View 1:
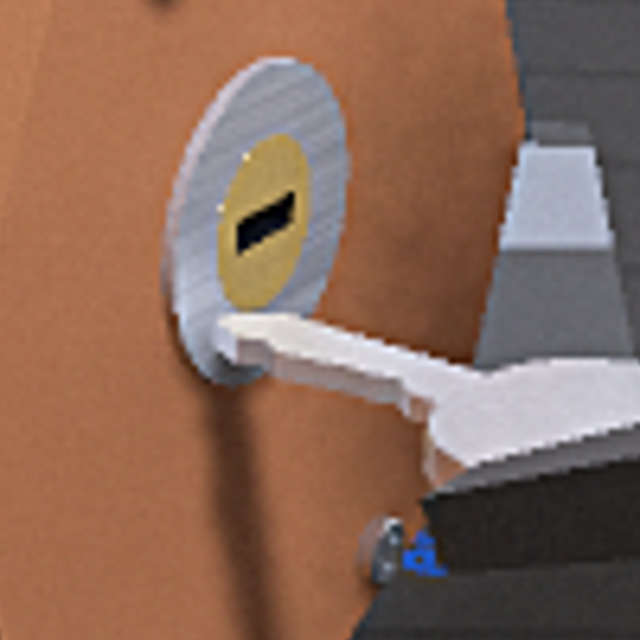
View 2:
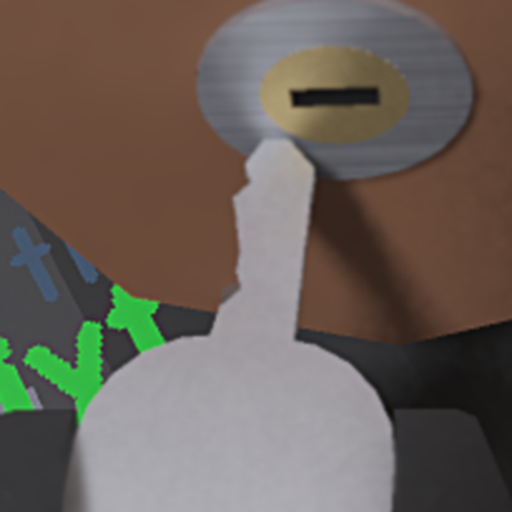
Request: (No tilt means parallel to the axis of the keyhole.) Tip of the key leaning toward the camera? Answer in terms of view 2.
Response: Yes
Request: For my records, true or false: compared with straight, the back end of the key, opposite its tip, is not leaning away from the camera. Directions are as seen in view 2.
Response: False
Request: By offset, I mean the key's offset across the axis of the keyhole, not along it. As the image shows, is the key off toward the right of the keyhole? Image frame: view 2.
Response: No
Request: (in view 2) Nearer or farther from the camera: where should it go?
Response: nearer
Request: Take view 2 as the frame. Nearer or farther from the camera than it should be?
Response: farther
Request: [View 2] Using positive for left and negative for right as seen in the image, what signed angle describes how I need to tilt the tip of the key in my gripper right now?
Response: 3.5°
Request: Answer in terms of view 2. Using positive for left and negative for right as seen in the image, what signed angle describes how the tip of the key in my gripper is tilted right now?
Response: -3.5°
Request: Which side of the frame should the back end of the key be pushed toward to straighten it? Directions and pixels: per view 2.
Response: Right
